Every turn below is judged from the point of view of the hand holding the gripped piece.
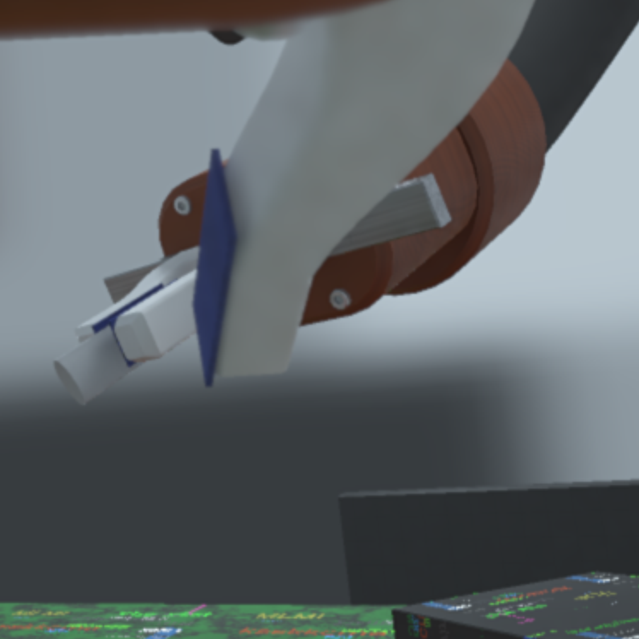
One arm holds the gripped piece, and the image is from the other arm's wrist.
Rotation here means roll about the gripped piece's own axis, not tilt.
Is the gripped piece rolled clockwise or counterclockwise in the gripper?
Clockwise
